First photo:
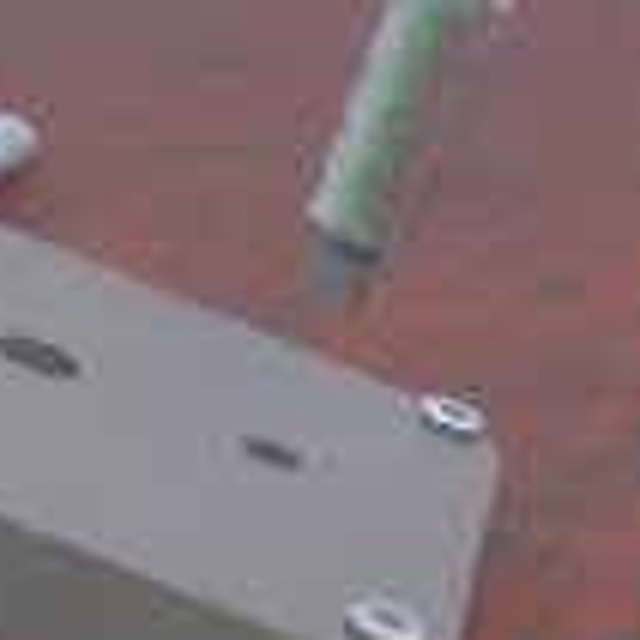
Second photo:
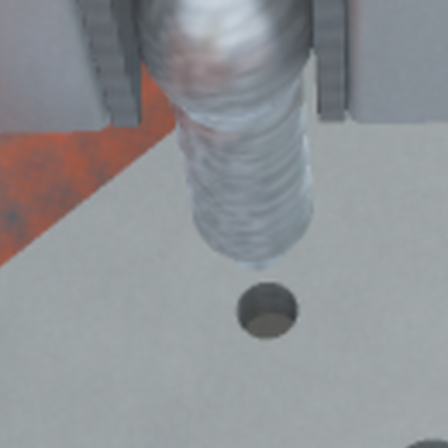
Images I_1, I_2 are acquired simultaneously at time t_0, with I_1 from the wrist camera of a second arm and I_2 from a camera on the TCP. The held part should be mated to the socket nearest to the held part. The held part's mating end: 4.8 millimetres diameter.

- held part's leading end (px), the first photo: (331, 304)
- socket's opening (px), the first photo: (271, 453)
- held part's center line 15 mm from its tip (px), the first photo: (398, 136)
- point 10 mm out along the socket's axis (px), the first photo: (314, 347)
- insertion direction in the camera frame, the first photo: [-0.35, 0.86, 0.37]
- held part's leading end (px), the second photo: (257, 244)
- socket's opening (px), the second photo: (267, 310)
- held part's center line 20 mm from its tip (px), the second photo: (241, 128)
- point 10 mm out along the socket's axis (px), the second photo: (260, 264)
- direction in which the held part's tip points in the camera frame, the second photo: [0.00, 0.36, 0.93]
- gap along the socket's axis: 13.9 mm
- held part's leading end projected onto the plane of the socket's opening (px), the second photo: (266, 310)
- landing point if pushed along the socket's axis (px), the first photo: (272, 452)
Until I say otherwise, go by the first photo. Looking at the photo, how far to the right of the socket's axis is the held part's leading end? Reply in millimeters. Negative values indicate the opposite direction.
0.0
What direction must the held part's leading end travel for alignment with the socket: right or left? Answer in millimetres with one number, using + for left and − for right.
0.0
